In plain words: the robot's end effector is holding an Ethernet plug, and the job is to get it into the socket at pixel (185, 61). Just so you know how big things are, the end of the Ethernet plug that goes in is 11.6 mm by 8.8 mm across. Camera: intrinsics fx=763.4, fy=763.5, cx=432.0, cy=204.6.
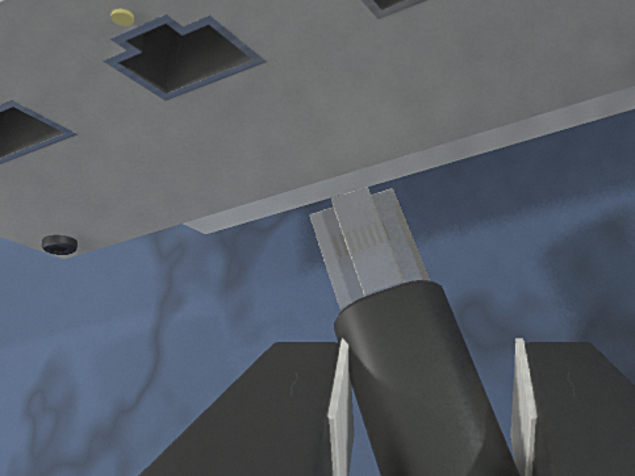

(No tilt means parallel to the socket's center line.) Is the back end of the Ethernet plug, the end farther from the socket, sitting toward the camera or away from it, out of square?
Toward the camera

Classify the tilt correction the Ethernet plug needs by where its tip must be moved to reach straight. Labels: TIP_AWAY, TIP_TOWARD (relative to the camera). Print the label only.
TIP_TOWARD

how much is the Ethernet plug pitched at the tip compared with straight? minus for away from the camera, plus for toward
-10°

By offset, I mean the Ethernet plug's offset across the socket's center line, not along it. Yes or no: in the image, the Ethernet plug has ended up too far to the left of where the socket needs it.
No

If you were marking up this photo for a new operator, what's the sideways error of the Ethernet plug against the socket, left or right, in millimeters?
Right, 19.5 mm

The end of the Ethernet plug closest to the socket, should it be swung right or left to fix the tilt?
It should be swung right.

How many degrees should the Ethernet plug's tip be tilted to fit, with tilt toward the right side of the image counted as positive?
14°

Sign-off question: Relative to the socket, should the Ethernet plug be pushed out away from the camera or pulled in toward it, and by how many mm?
In toward the camera, 26.5 mm

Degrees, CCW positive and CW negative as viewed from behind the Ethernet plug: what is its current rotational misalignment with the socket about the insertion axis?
-26°

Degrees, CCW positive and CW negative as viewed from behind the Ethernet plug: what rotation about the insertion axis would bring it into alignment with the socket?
26°

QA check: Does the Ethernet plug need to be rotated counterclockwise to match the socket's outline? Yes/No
Yes
